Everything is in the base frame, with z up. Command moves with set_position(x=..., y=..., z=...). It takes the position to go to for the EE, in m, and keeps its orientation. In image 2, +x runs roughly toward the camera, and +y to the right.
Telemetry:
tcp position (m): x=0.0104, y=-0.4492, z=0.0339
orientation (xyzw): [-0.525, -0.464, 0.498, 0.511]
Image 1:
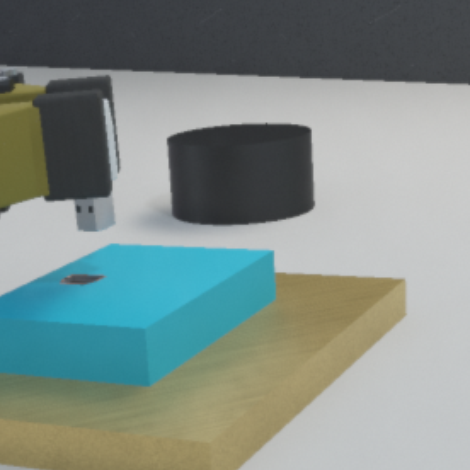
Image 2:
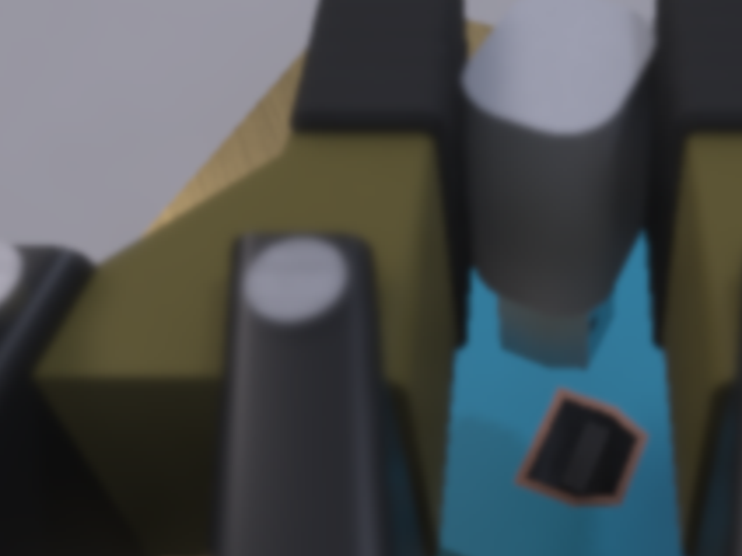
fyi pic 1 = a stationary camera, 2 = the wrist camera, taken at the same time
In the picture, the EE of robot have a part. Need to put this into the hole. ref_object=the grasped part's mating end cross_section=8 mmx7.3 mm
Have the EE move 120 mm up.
set_position(x=0.0104, y=-0.4492, z=0.1539)
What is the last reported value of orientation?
[-0.525, -0.464, 0.498, 0.511]
